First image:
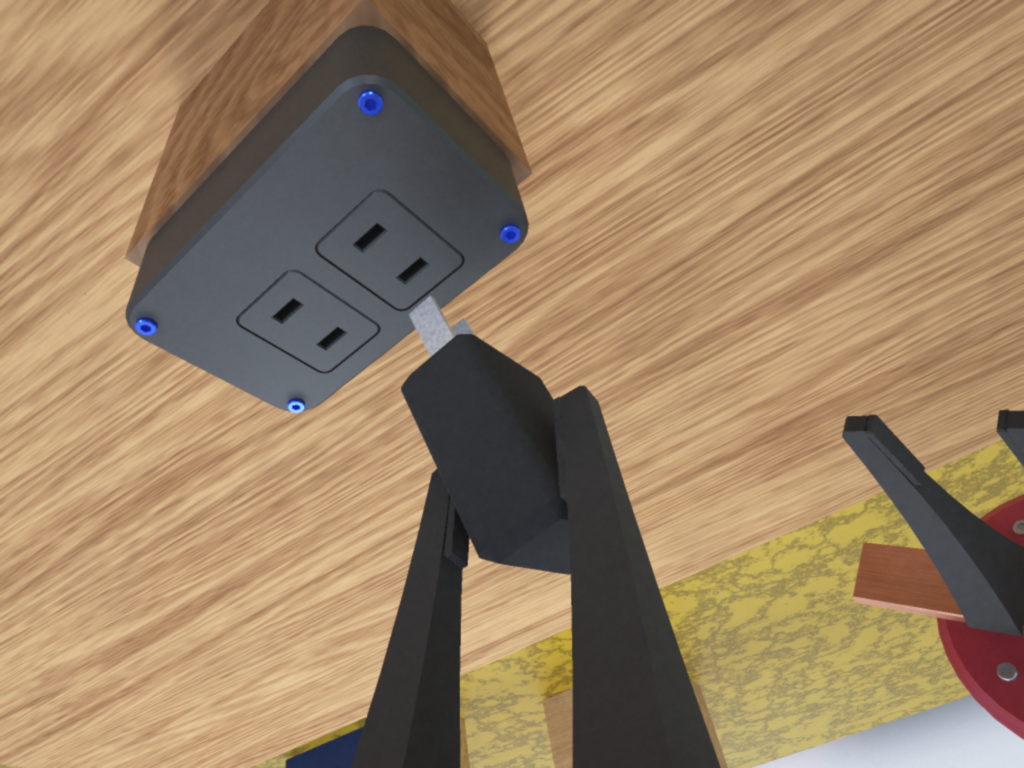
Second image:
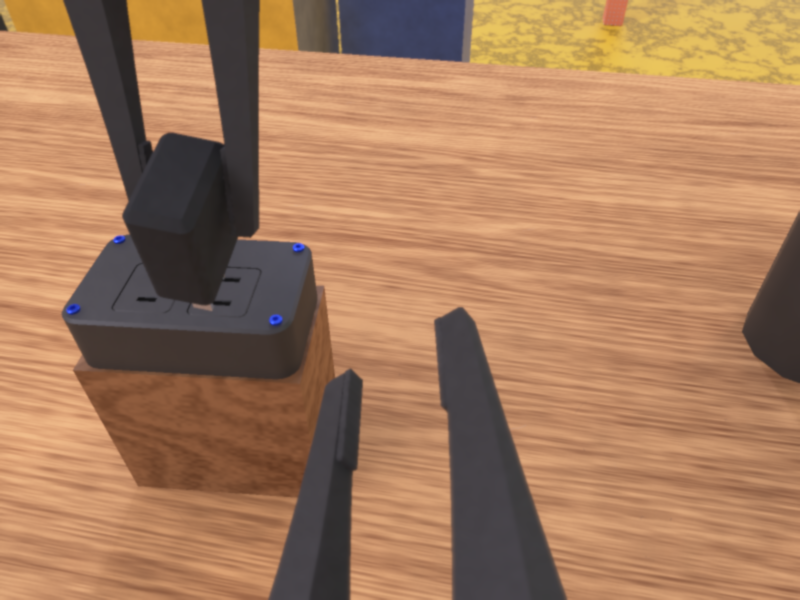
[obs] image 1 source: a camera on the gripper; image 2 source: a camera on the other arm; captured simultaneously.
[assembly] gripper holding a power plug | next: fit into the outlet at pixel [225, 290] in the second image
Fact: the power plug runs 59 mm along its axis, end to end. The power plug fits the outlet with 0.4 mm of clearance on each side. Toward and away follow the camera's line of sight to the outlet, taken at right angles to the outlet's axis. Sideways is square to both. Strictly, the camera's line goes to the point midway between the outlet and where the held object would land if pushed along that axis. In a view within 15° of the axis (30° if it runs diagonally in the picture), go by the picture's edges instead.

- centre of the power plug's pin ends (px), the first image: (438, 316)
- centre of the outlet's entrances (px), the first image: (391, 255)
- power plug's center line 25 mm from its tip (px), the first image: (485, 401)
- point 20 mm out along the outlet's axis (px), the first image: (396, 314)
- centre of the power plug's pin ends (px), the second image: (209, 291)
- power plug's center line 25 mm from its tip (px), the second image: (197, 250)
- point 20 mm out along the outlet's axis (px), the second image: (213, 247)
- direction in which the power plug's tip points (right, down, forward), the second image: [-0.11, 0.49, 0.86]
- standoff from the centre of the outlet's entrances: 11.0 mm
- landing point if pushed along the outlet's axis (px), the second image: (216, 314)
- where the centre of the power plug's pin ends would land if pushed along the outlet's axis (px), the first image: (434, 285)
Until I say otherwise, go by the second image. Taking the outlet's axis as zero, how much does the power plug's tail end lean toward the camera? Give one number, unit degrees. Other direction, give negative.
18
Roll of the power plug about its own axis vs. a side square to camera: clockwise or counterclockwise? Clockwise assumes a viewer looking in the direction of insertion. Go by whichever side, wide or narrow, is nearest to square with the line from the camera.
clockwise
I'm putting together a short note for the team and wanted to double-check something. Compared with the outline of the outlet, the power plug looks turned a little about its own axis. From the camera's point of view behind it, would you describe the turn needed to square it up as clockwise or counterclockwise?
Counterclockwise
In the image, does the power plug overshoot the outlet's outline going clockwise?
Yes.
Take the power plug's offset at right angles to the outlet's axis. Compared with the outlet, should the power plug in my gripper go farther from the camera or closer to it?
It should go farther from the camera.
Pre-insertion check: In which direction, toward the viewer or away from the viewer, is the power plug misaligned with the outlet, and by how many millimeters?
Toward the viewer, 11.6 mm
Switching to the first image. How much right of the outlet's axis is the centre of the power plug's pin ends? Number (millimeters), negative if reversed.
8.6
